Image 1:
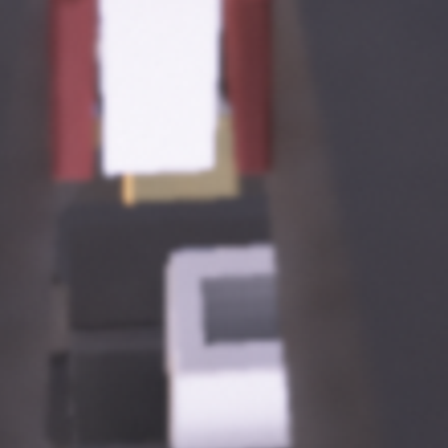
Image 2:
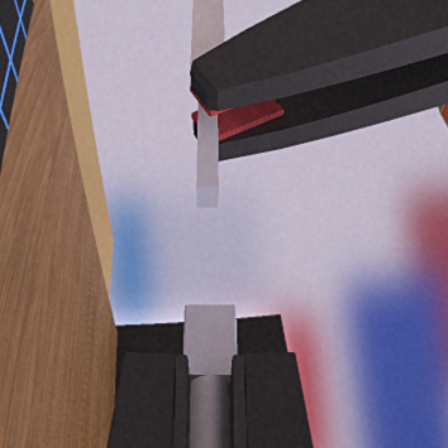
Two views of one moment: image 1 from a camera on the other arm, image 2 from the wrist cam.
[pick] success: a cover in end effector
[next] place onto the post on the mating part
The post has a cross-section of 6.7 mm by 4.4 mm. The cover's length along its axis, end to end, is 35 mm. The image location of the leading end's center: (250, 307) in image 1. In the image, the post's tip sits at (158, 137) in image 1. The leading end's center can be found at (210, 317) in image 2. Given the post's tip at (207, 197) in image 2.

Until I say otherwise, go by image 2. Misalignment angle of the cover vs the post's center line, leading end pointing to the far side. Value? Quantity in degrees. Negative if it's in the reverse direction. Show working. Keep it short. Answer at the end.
If it were straight, the cover would be seen about 64° from end-on
It's seen about 64° from end-on
Its tail end leans 64 - 64 = 0°
Final answer: 0

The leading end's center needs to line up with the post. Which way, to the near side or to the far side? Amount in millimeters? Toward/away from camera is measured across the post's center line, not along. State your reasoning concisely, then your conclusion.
Image 2: leading end at (210, 317), post at (207, 197)
Image 1: leading end at (250, 307), post at (158, 137)
Let g be the gap along the axis, d the offset away from image 2's camera, and s the offset to the right in image 2
s ≈ 0.5 mm
In image 2 it looks 22.6 mm out along the axis: 0.79 g + 0.61 d = 22.6
In image 1 it looks 6.9 mm across the axis (right is positive): 1.0 d + 0.04 s = 6.9
Solving: g = 23.3 mm, d = 6.9 mm
Final answer: Near side, 6.9 mm

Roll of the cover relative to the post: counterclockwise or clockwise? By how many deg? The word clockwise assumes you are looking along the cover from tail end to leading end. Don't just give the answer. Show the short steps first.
Across its leading end, its midline runs from (185, 317) to (234, 317)
Matched to the post, that would run from (185, 317) to (234, 317)
So it's rolled about 0°
Final answer: 0 degrees

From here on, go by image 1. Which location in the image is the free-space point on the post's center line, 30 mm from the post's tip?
(156, 348)

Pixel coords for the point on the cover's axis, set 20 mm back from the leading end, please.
(242, 426)

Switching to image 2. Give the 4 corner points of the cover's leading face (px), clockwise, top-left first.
(184, 303), (236, 303), (233, 330), (186, 330)

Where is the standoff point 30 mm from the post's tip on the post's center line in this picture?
(207, 335)

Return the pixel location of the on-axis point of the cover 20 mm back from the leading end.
(210, 420)

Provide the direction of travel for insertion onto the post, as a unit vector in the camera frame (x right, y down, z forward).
[0.00, -0.69, 0.73]

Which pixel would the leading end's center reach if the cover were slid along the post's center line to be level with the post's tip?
(210, 217)

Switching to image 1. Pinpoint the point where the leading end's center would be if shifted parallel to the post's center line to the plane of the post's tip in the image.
(263, 139)
